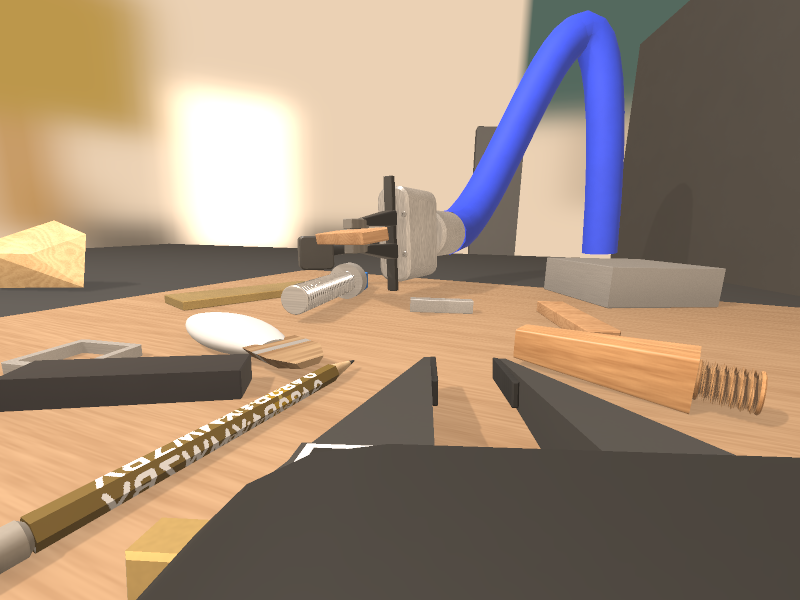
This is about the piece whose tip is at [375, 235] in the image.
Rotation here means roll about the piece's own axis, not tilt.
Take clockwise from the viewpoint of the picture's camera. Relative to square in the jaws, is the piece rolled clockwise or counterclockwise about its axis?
Counterclockwise
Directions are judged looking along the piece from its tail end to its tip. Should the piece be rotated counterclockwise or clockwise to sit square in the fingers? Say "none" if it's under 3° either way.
Counterclockwise
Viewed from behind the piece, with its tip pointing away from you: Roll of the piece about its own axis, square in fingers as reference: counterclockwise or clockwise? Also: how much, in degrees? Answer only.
7° clockwise
